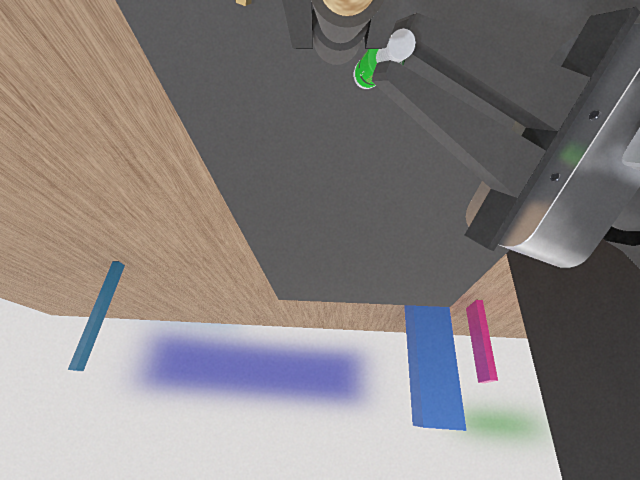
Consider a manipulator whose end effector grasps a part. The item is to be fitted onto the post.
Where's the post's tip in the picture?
[402, 44]

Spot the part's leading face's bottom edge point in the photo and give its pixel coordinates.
[336, 64]

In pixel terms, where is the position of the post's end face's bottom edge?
[400, 59]

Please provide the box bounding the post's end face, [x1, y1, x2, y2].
[388, 28, 415, 59]

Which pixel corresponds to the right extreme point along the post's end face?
[415, 44]

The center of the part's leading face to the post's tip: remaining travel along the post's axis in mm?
3 mm

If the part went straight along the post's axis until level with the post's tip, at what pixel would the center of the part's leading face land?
[336, 39]

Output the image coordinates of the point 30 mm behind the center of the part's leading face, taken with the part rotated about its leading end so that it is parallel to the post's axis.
[342, 15]

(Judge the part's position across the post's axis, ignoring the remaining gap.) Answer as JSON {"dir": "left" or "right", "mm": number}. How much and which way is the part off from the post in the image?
{"dir": "left", "mm": 26}

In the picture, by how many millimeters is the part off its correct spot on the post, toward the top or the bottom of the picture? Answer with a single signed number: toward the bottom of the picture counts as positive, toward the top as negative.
-2 mm

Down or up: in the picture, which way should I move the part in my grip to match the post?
down

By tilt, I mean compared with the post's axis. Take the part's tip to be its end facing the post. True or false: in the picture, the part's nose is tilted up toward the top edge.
False

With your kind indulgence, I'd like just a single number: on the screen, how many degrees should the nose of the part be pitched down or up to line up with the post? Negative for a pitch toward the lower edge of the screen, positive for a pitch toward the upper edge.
+3.5°
